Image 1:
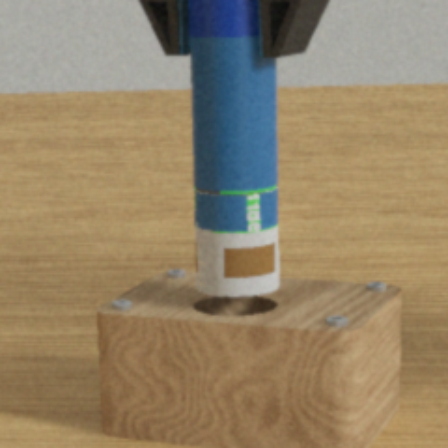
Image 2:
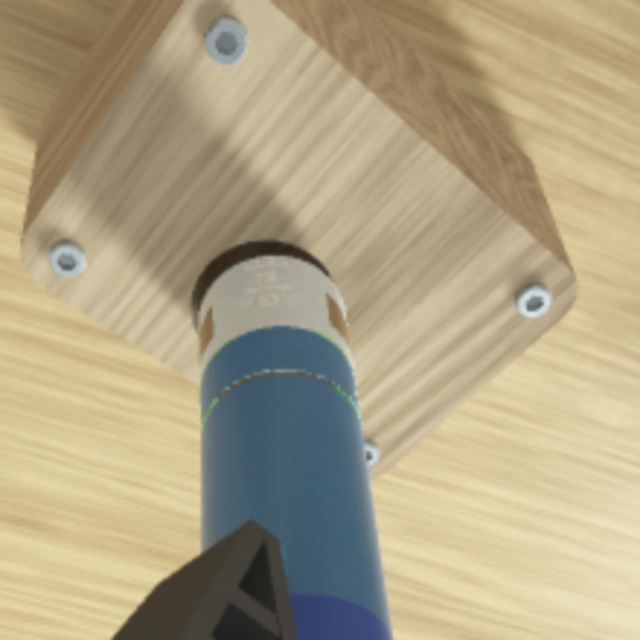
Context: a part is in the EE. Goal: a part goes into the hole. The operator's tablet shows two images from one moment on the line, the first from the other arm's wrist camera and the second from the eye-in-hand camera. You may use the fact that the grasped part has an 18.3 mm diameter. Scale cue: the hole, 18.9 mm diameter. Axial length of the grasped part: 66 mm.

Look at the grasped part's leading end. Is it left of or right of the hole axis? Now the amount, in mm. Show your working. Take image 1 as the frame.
Tip at (237, 288), hole at (235, 305)
Gap along the axis ≈ 3.7 mm
Pushed straight in, it lands at (237, 304)
Its miss has a component of 2.5 px right
Scale that way ≈ 4.51 px/mm
Offset = 2.5 / 4.51 = 0.6 mm
Answer: 0.6 mm right
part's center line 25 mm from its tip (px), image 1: (235, 175)
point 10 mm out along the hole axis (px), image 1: (234, 261)
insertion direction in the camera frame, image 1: [0.03, 0.96, 0.29]
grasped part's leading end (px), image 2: (272, 321)
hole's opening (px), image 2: (264, 309)
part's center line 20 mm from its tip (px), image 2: (280, 424)
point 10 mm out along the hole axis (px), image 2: (267, 356)
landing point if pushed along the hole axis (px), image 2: (270, 304)
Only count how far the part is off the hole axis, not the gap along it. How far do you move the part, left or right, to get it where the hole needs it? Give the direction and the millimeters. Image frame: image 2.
0.9 mm left
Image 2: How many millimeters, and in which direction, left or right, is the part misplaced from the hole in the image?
0.9 mm, right
